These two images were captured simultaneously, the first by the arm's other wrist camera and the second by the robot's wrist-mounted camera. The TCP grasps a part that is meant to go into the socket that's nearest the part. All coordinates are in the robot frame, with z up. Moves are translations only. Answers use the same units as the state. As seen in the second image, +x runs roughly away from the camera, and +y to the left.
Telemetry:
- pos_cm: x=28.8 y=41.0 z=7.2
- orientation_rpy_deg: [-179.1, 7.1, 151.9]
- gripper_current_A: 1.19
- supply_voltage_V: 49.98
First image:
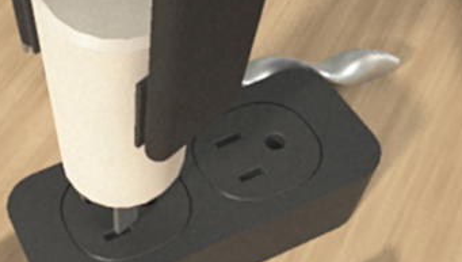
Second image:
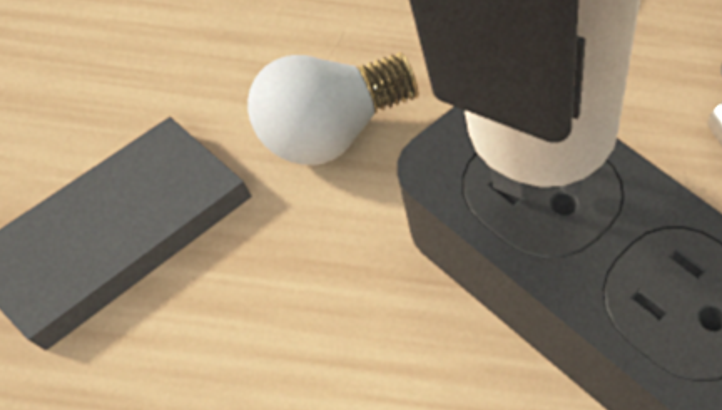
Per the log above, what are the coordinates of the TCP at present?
x=28.8 y=41.0 z=7.2
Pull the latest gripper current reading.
1.19 A
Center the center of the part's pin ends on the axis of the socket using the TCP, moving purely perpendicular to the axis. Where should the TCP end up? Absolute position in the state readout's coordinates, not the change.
x=28.8 y=41.0 z=7.2
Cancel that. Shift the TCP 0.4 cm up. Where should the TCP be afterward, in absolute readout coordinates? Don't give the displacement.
x=28.8 y=41.0 z=7.6
